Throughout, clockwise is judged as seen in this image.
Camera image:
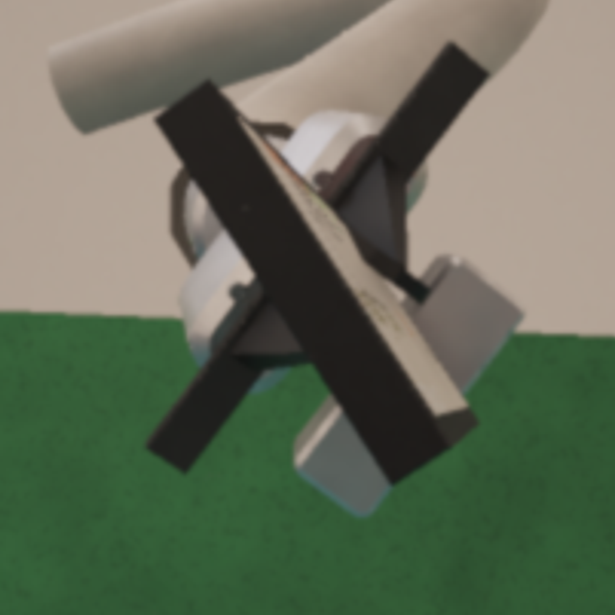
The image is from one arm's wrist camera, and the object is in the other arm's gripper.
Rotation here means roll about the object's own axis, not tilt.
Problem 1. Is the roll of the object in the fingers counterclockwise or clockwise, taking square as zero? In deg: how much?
Clockwise, 18.6°
